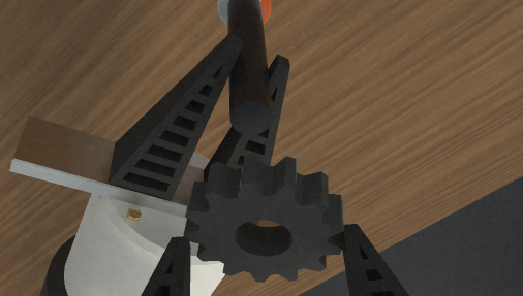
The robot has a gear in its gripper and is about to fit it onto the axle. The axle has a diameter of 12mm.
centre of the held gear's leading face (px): (266, 209)
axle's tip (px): (251, 118)
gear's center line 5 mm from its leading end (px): (264, 224)
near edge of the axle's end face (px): (250, 101)
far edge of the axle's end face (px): (252, 134)
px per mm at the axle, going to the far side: 2.8
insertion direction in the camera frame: [-0.08, -0.76, 0.64]
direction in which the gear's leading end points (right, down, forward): [0.06, -0.77, 0.64]
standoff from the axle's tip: 2.92 cm
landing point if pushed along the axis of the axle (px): (260, 132)
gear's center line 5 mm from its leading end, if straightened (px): (267, 224)
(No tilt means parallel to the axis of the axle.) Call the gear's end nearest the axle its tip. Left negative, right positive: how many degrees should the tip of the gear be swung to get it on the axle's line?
-8°
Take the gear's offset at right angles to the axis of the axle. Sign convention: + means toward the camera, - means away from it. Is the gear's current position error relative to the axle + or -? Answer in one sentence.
The error is -.
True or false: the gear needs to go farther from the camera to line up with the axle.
False
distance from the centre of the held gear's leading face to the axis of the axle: 0.57 cm
